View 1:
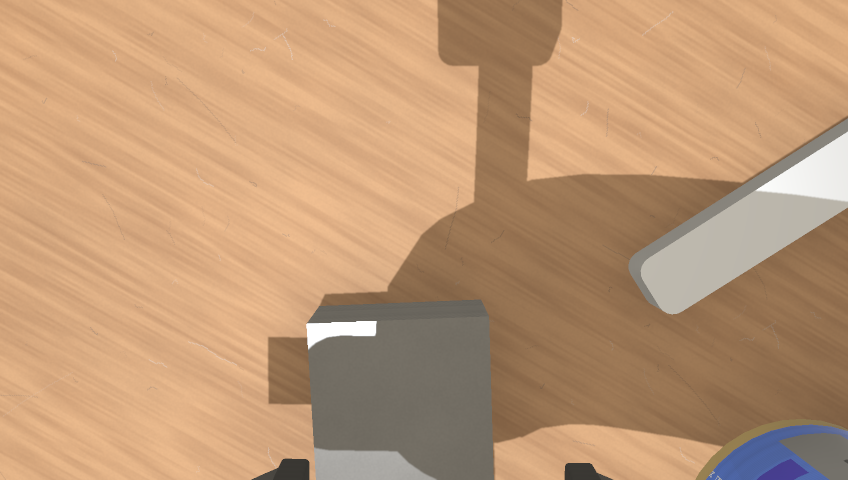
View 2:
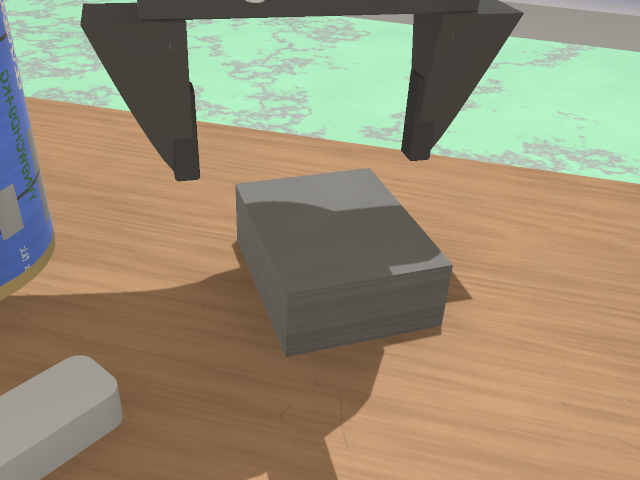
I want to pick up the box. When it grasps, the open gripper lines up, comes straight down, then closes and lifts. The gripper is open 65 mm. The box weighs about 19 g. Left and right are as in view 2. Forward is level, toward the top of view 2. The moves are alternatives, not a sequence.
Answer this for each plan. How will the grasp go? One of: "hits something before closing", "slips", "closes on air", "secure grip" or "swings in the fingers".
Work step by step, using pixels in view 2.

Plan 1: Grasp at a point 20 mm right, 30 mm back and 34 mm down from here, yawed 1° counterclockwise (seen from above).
Open fingertips: (259, 333) and (465, 300)
Their height above the table: 9 mm
Way in: clear.
The fingers overlap it by 15 mm from their tips.
Width at the pads: 50 mm
Once gripped, the pads press on it head-on.
Weight: about 19 g
Center of mass: (332, 250), 32 mm horizontally from the middle of where it's gripped
The pads can hold that.
Answer: secure grip

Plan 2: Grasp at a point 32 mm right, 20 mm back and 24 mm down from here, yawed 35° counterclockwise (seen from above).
Open fingertips: (340, 323) and (458, 229)
Their height above the table: 18 mm
Way in: clear.
The fingers overlap it by 5 mm from their tips.
They meet a corner or a slope.
That's too steep for friction to hold.
Answer: slips

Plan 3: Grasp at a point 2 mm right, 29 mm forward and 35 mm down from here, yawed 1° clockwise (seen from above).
Open fingertips: (222, 223) and (391, 206)
Their height above the table: 8 mm
Way in: clear.
The fingers overlap it by 16 mm from their tips.
Width at the pads: 50 mm
Once gripped, the pads press on it head-on.
Weight: about 19 g
Center of mass: (332, 250), 32 mm horizontally from the middle of where it's gripped
The pads can hold that.
Answer: secure grip

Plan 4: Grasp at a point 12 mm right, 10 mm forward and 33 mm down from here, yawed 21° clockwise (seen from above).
Open fingertips: (244, 230) and (430, 246)
Their height above the table: 10 mm
Way in: a finger hits the box at (243, 191).
Answer: hits something before closing

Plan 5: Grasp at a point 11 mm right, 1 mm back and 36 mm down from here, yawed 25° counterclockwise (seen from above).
Open fingertips: (256, 299) and (401, 232)
Their height above the table: 7 mm
Way in: clear.
The fingers overlap it by 17 mm from their tips.
Width at the pads: 56 mm
Once gripped, the pads press on it about 20° from head-on.
Weight: about 19 g
Center of mass: (332, 250), 1 mm horizontally from the middle of where it's gripped
The pads can hold that.
Answer: secure grip

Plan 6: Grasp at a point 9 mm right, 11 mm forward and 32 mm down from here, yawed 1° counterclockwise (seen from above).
Open fingertips: (237, 244) and (415, 222)
Their height above the table: 11 mm
Way in: clear.
The fingers overlap it by 12 mm from their tips.
Width at the pads: 50 mm
Once gripped, the pads press on it head-on.
Weight: about 19 g
Center of mass: (332, 250), 12 mm horizontally from the middle of where it's gripped
The pads can hold that.
Answer: secure grip
